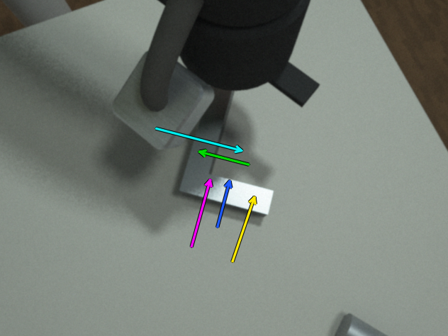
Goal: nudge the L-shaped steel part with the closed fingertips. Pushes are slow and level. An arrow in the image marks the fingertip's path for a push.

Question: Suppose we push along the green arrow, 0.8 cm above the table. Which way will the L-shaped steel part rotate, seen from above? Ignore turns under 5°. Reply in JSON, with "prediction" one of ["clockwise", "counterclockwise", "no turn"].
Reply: {"prediction": "no turn"}
